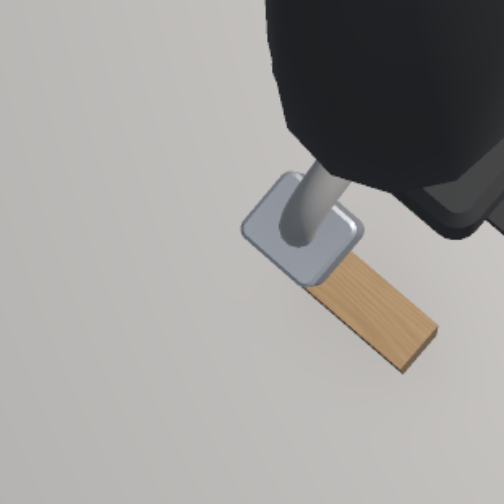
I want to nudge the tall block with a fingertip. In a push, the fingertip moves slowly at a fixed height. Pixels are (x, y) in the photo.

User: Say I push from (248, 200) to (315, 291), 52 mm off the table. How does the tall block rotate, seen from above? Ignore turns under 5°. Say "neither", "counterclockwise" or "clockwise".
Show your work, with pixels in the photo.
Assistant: In the photo, it goes mostly down.
The center of mass is at (361, 301).
The push's line passes left of the center of mass.
Pushing down, left of the center of mass, turns it counterclockwise.
Answer: counterclockwise
